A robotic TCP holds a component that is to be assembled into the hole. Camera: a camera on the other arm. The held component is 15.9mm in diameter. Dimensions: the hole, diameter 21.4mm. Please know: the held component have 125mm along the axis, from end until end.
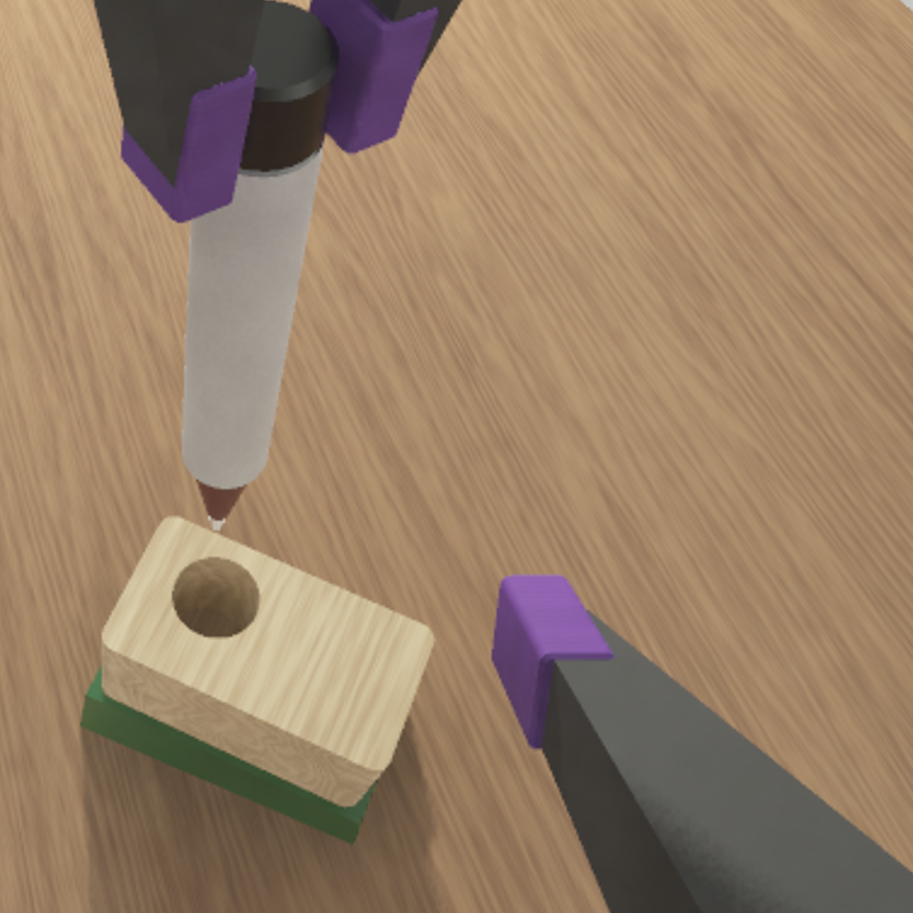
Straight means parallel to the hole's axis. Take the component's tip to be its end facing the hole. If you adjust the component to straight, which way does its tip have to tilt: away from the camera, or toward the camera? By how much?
Toward the camera, 2 degrees
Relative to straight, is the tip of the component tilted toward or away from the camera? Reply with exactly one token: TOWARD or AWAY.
AWAY
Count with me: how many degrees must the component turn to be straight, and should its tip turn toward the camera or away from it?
2 degrees, toward the camera.
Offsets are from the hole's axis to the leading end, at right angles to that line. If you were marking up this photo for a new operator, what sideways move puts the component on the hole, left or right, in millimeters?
Right, 3 mm
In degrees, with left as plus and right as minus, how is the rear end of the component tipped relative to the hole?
+2°
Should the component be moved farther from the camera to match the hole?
Yes
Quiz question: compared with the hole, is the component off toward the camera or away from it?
Toward it
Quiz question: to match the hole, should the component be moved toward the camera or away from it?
Away from it
